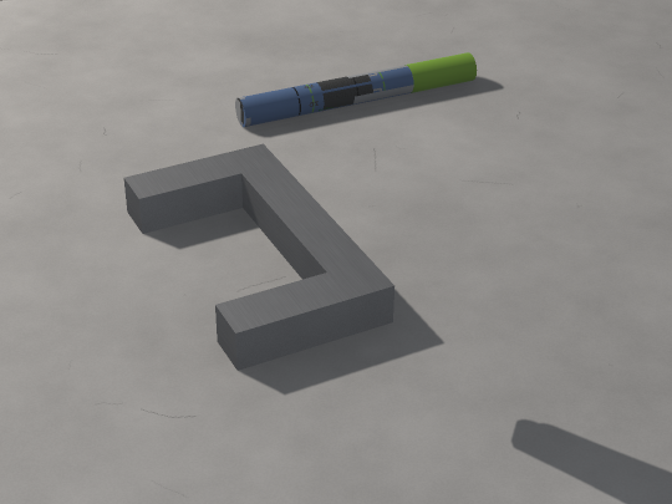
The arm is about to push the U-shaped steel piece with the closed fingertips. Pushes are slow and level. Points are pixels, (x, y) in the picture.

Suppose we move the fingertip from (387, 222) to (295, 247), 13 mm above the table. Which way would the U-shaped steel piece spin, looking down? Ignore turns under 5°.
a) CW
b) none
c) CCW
a
